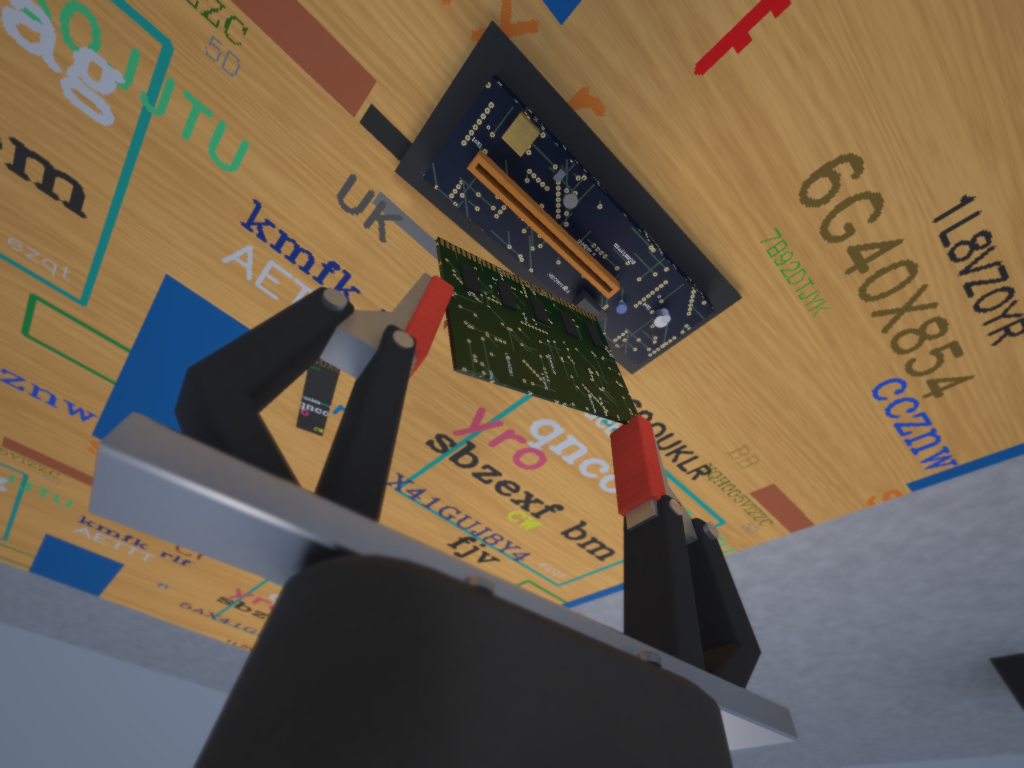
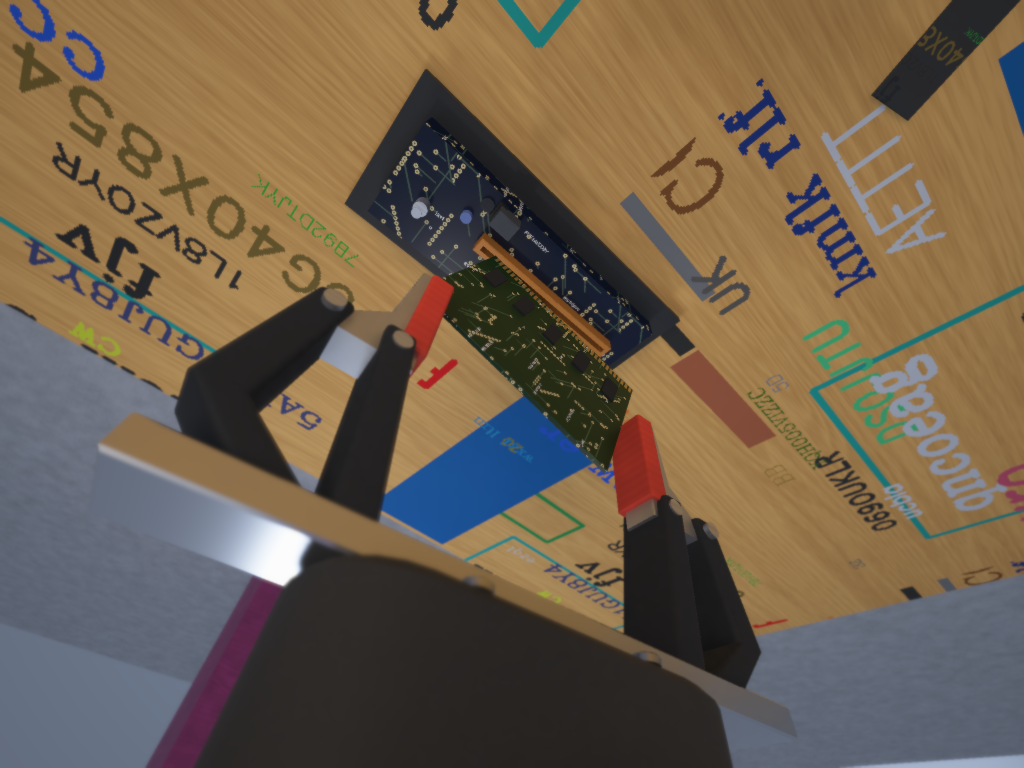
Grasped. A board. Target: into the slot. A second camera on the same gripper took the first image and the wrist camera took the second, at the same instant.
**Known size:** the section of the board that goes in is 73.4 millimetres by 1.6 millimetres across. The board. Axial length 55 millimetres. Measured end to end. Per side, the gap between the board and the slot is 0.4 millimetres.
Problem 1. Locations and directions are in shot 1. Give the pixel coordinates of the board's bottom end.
x=525, y=282
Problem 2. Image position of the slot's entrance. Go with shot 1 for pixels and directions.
x=549, y=233
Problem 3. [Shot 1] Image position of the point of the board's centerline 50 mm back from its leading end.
x=560, y=391
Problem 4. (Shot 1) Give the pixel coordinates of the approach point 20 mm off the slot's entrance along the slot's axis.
x=547, y=253
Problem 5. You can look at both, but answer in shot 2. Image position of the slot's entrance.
x=546, y=303
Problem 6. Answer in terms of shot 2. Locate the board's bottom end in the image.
x=563, y=324
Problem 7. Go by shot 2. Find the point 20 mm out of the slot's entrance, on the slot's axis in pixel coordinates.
x=544, y=327
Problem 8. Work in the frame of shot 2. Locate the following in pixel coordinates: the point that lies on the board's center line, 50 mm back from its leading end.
x=518, y=375
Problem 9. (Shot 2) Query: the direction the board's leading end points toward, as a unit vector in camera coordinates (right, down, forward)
[0.36, -0.41, 0.84]
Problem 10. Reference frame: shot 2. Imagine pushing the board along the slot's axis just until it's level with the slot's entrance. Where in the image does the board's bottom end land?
x=563, y=288
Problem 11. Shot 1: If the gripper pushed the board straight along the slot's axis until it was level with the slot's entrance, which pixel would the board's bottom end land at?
x=530, y=250
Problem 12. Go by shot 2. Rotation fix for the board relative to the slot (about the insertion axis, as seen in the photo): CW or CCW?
CW
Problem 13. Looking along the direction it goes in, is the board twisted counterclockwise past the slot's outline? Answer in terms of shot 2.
Yes.
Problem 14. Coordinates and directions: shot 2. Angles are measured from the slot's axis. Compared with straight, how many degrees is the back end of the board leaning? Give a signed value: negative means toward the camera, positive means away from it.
-14°
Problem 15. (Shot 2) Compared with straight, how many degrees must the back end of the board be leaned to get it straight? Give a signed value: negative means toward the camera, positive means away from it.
+14°
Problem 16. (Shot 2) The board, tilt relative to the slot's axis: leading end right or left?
right
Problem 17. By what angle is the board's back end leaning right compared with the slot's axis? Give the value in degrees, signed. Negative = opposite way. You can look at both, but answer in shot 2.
-16
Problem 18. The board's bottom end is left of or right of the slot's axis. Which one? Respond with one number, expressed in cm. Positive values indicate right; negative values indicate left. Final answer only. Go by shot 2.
0.74
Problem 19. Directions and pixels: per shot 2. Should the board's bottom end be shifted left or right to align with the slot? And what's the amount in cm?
left, 0.74 cm
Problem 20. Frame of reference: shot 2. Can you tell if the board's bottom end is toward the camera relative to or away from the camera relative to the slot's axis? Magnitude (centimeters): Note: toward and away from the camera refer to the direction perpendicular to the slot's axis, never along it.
toward, 0.71 cm
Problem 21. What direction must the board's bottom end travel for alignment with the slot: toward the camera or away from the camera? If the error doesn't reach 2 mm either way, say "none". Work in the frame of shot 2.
away
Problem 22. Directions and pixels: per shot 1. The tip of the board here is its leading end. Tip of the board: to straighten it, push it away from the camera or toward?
Away
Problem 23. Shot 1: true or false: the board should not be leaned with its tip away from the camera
false
